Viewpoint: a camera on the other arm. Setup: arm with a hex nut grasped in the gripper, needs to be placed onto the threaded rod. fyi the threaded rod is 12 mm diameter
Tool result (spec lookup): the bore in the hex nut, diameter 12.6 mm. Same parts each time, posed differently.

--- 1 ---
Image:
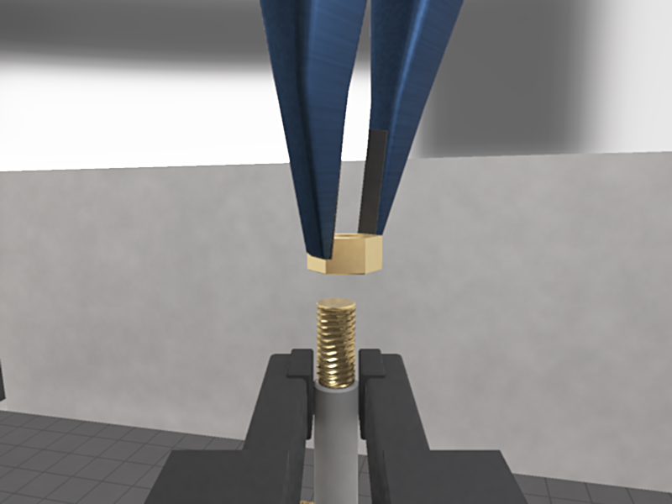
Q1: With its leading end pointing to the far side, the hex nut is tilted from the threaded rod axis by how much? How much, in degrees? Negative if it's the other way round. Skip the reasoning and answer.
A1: -3.0
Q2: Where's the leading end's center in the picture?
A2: (344, 269)

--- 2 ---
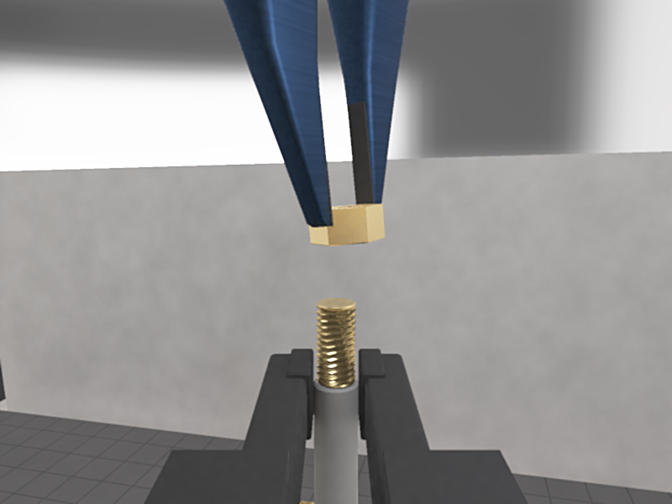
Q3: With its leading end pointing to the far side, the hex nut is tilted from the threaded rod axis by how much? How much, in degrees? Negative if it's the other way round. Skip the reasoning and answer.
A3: -1.9
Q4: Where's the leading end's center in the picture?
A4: (347, 241)

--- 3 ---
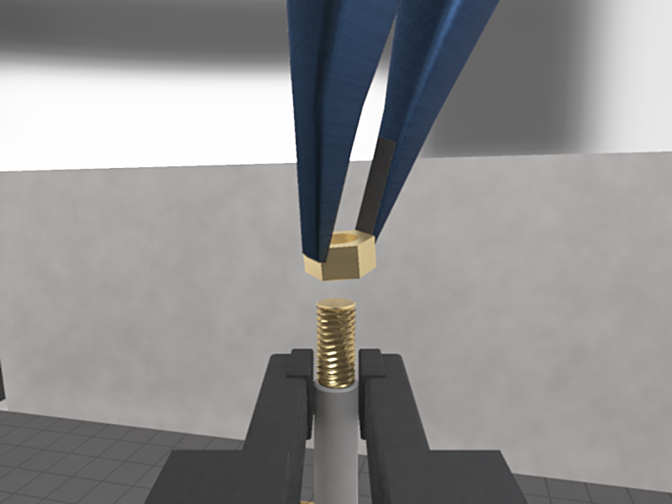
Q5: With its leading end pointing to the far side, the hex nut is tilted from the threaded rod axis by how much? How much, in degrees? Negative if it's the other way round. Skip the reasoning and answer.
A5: 6.9
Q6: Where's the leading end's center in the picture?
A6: (340, 270)
